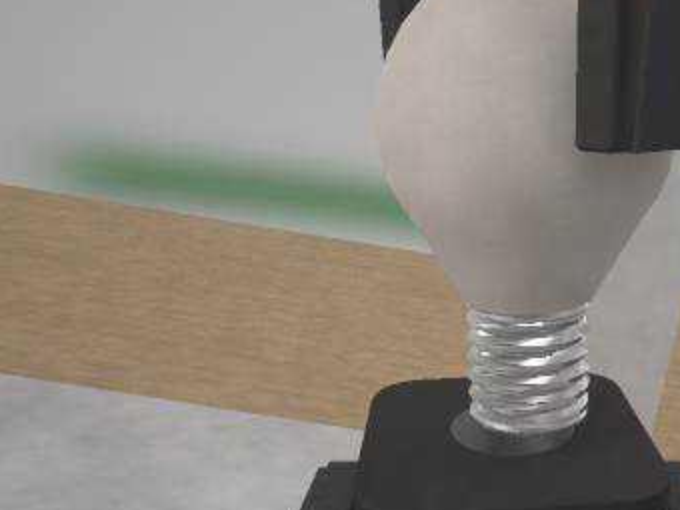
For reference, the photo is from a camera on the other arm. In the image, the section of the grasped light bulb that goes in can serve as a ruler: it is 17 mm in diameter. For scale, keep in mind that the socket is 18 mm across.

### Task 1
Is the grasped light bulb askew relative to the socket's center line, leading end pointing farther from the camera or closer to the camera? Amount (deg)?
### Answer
0 degrees

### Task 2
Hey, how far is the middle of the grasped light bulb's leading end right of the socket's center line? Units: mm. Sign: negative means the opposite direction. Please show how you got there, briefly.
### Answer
Leading end at (529, 411), socket at (512, 425)
Gap along the axis ≈ 3.3 mm
Pushed straight in, it lands at (529, 432)
Its miss has a component of 16.5 px right
Scale that way ≈ 6.89 px/mm
Offset = 16.5 / 6.89 = 2.4 mm
=> 2.4

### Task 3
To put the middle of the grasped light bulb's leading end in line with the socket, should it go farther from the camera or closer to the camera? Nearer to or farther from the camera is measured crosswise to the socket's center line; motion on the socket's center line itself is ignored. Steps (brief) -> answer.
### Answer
Leading end at (529, 411), socket at (512, 425)
Gap along the axis ≈ 3.3 mm
Pushed straight in, it lands at (529, 432)
Its miss has a component of 7.3 px closer to the camera
Scale that way ≈ 3.15 px/mm
Offset = 7.3 / 3.15 = 2.3 mm
=> Farther
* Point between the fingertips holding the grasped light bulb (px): (532, 138)
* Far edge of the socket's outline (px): (512, 399)
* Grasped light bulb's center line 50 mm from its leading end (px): (525, 17)
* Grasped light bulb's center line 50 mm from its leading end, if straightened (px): (525, 17)
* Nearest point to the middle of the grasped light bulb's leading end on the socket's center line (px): (512, 404)
